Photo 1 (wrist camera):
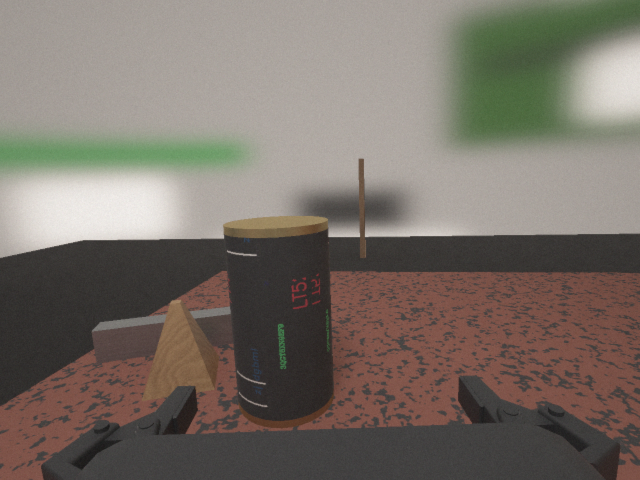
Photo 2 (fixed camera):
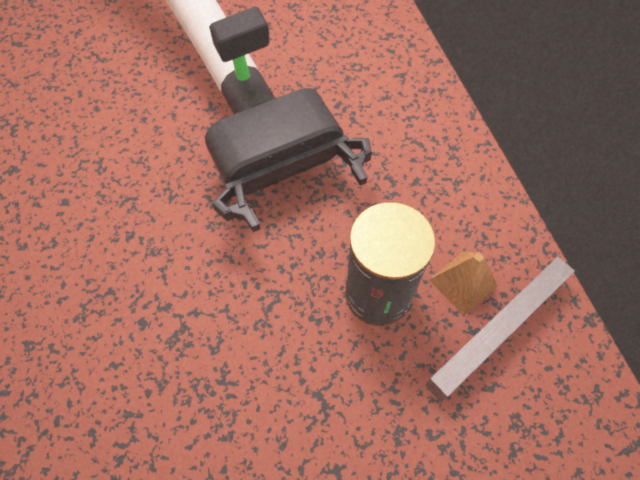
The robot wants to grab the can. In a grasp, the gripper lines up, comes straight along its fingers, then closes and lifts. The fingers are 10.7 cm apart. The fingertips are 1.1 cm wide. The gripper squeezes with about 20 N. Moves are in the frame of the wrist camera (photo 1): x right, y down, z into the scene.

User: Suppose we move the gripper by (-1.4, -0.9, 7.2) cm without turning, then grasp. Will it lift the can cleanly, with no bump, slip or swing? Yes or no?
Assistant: No
